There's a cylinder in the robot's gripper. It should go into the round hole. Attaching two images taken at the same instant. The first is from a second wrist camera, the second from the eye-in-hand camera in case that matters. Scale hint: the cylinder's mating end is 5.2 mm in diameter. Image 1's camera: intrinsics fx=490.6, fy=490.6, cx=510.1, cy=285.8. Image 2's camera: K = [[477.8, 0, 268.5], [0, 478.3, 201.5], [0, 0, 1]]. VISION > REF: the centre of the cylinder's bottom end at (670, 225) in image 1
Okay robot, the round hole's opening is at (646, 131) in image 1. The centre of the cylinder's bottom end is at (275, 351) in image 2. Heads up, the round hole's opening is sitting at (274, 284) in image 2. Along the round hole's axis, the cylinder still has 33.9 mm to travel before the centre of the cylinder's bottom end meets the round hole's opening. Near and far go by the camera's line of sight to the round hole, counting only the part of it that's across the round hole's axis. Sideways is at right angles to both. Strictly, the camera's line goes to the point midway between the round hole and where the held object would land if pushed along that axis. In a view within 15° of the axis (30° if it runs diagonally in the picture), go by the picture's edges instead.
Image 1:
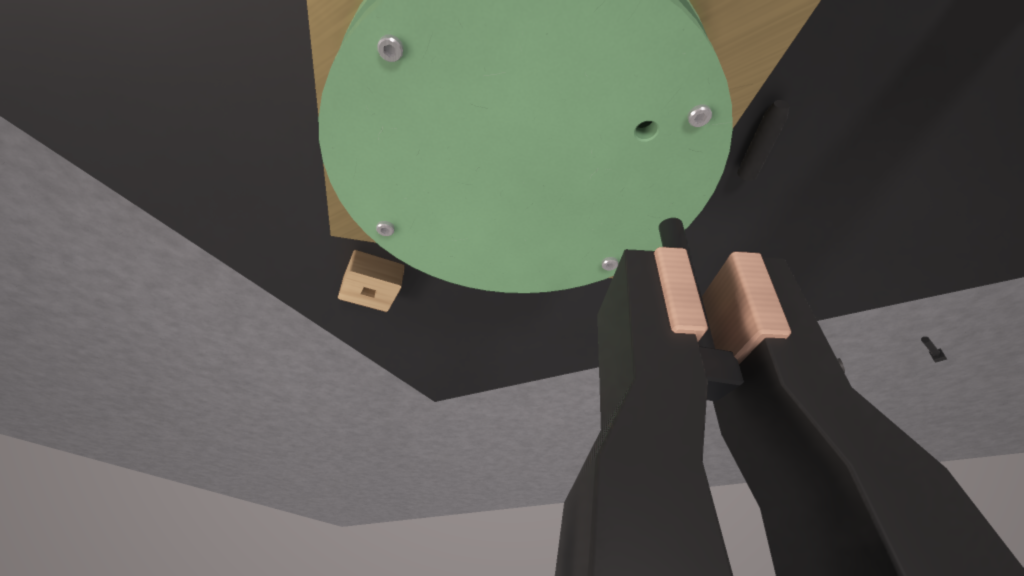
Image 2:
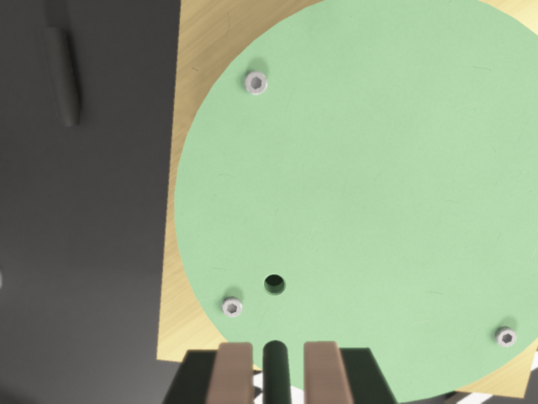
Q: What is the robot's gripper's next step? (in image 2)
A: It's lined up and straight, so slide it straight in.
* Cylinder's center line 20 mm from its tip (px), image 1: (688, 300)
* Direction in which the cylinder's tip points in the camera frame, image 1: [0.02, -0.80, 0.60]
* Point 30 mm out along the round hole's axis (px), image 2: (275, 341)
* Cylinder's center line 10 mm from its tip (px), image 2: (276, 380)
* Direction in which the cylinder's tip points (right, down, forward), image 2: [-0.01, -0.23, 0.97]
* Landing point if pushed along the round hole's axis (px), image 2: (274, 284)
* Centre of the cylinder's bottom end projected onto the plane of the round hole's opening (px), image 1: (646, 131)
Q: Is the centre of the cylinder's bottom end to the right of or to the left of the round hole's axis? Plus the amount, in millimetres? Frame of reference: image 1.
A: 0.0 mm
